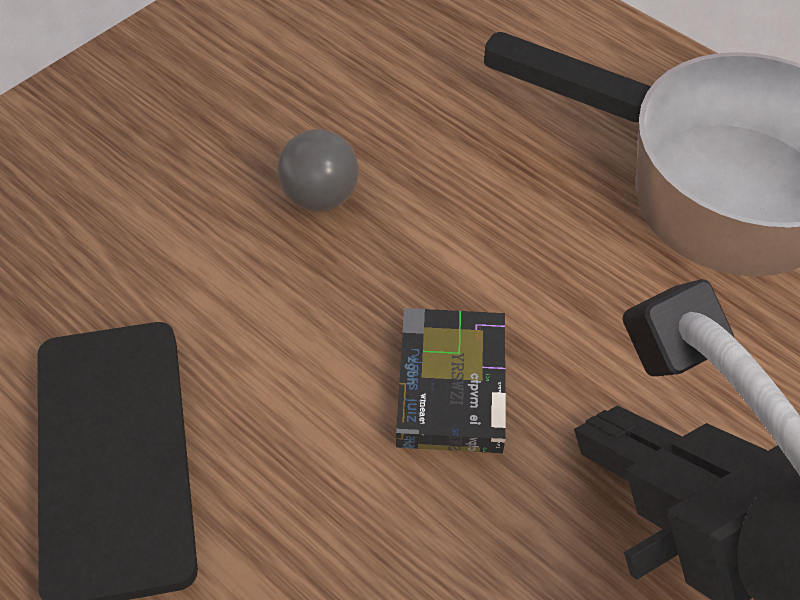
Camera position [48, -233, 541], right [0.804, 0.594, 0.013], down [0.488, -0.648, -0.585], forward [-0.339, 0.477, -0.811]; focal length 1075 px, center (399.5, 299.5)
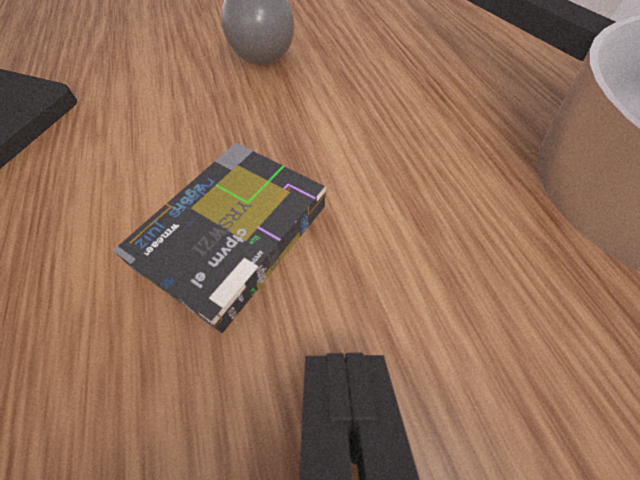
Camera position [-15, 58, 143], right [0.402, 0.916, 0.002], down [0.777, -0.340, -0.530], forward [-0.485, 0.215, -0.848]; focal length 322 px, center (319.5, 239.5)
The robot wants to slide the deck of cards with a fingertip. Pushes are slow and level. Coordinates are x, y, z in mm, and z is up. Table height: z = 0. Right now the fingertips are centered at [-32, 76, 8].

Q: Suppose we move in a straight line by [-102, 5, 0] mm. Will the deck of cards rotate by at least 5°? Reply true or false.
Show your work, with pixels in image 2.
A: The push goes from [344, 372] to [270, 187].
In image 2, it goes mostly up.
The center of mass is at [230, 226].
The push's line passes right of the center of mass.
Pushing up, right of the center of mass, turns it counterclockwise.
Answer: true

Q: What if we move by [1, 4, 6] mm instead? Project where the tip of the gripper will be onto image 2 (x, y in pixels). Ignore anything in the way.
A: [356, 366]
